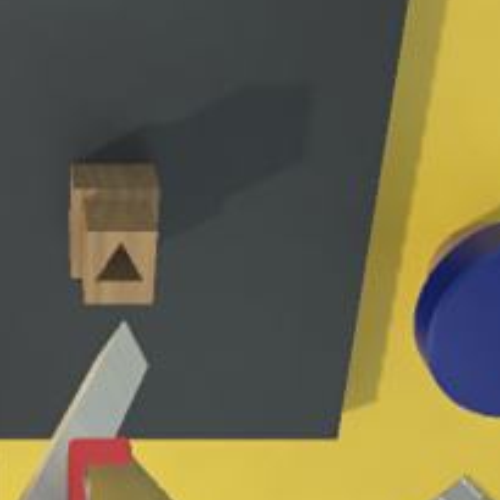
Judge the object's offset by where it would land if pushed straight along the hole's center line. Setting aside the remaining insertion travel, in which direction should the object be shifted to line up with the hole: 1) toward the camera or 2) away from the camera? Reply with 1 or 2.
2

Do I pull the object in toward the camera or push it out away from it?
Push it out away from the camera, 2.5 mm.

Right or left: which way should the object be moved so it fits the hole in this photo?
right

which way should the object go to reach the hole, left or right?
right

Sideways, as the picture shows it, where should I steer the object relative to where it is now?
Further right

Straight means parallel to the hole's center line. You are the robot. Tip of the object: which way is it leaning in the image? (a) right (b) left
a

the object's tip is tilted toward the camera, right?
no
